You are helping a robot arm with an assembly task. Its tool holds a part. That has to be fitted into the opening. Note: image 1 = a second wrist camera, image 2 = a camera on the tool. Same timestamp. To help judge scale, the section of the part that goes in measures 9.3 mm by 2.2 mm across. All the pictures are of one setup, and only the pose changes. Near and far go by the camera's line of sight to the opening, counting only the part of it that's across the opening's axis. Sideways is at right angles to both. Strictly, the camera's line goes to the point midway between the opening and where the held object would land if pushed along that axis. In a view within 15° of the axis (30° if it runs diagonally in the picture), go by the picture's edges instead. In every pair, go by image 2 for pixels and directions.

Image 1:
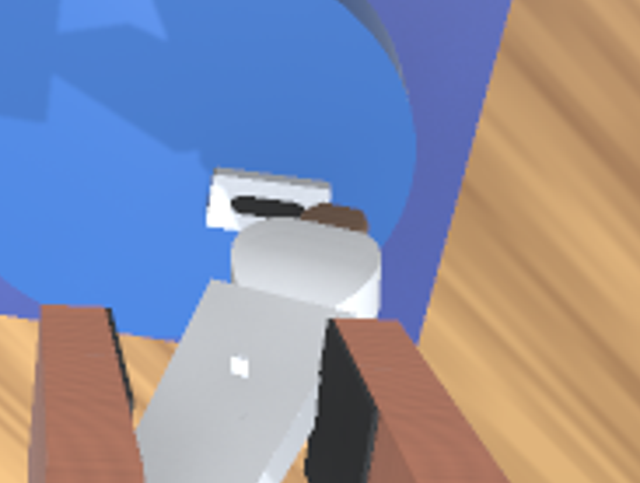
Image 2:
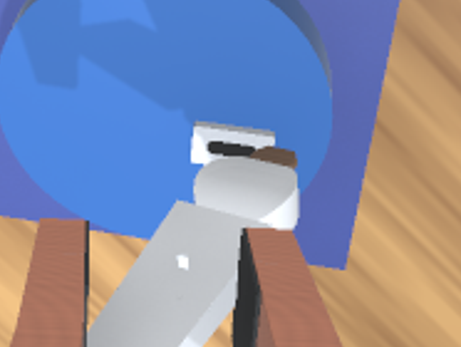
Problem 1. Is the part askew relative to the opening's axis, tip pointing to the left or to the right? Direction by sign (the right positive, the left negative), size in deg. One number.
21
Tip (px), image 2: (280,151)
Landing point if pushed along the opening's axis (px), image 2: (280,142)

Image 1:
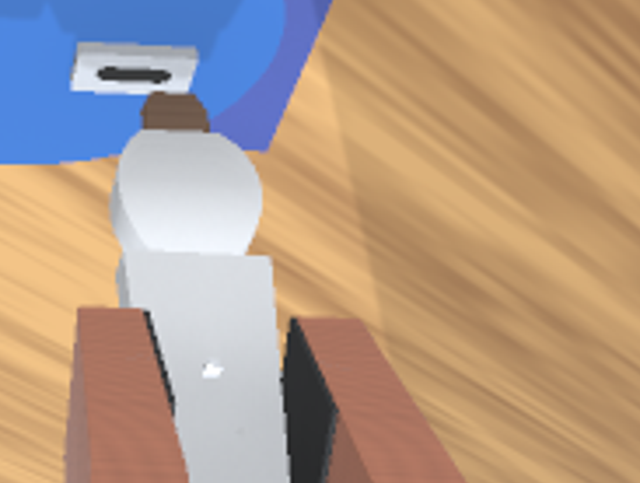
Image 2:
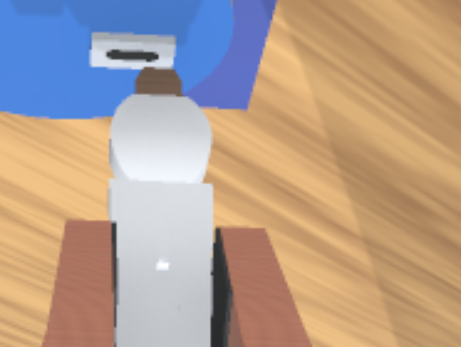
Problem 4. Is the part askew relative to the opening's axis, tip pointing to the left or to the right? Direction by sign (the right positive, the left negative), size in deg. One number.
-1
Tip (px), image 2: (158,69)
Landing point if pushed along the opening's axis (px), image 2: (158,57)

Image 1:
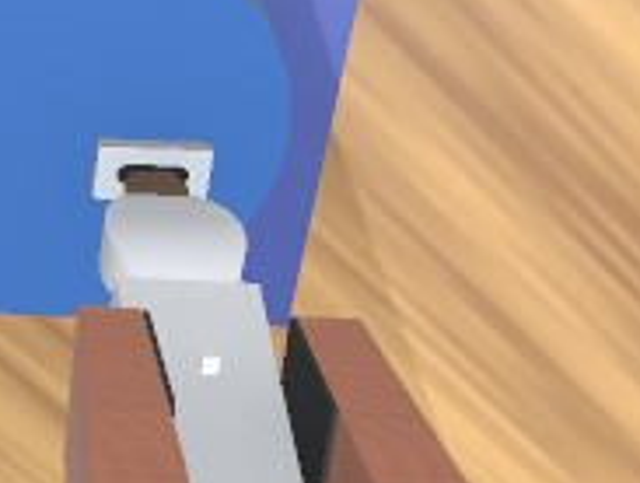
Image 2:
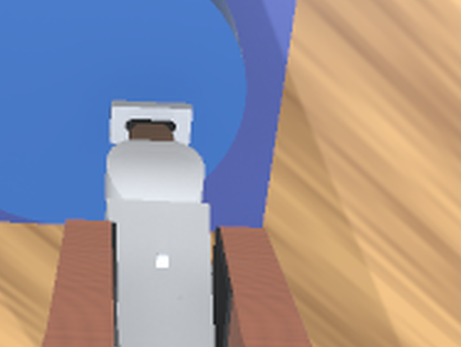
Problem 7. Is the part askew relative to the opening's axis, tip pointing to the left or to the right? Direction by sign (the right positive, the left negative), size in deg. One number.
0
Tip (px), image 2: (150,126)
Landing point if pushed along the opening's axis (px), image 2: (150,126)

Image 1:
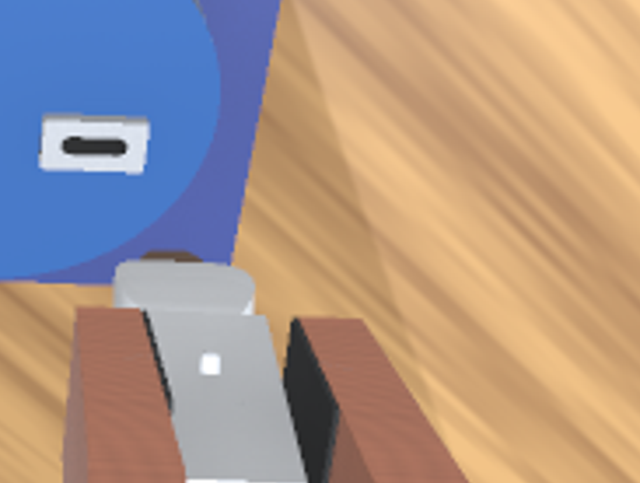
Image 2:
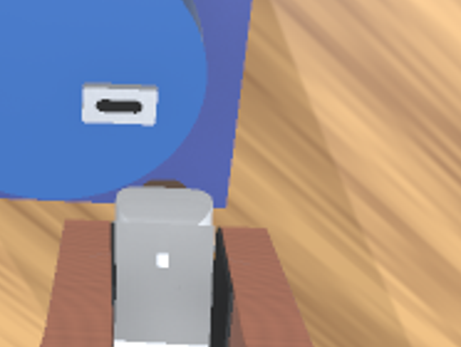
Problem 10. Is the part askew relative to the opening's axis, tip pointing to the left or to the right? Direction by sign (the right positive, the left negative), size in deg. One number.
3
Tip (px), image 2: (164,183)
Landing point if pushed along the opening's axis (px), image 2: (160,127)

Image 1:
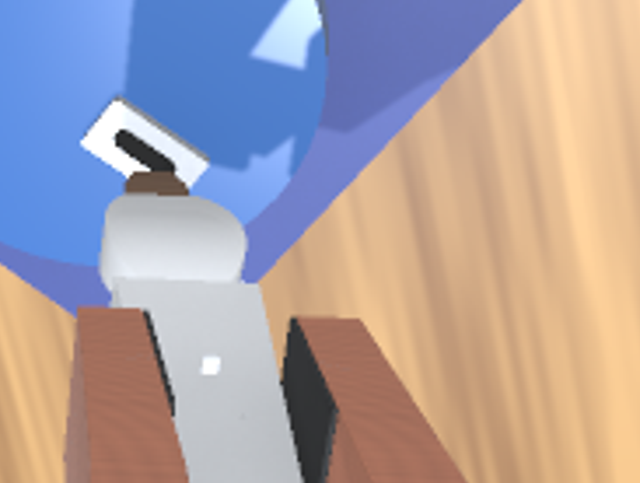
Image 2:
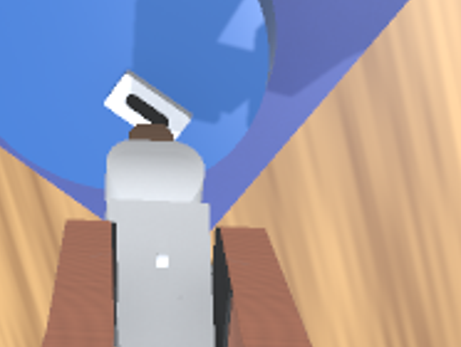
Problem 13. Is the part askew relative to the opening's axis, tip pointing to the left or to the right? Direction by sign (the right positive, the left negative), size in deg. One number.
-18
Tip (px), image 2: (150,126)
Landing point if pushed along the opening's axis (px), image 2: (155,117)
